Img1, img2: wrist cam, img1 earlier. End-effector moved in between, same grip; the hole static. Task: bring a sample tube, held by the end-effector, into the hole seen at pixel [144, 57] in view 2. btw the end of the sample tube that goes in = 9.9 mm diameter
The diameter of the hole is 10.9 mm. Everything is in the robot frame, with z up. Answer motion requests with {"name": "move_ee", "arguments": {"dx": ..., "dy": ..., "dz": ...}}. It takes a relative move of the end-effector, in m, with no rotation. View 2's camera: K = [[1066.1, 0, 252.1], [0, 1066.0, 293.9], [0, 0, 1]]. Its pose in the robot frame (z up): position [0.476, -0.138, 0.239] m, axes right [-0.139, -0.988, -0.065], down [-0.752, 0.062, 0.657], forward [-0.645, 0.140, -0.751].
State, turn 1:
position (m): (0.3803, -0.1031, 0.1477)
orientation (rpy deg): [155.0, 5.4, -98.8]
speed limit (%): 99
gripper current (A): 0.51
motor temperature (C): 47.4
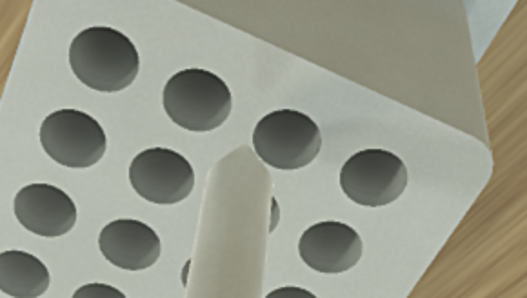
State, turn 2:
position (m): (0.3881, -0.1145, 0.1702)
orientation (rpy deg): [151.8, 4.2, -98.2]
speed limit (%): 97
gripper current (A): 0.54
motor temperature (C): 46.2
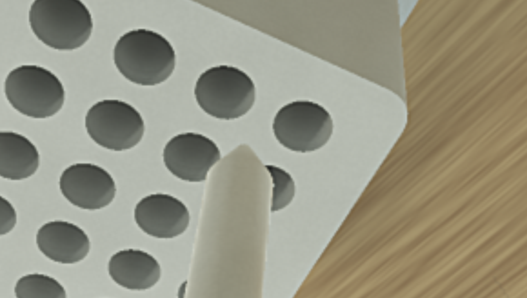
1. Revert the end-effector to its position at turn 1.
{"name": "move_ee", "arguments": {"dx": -0.0078, "dy": 0.0114, "dz": -0.0225}}
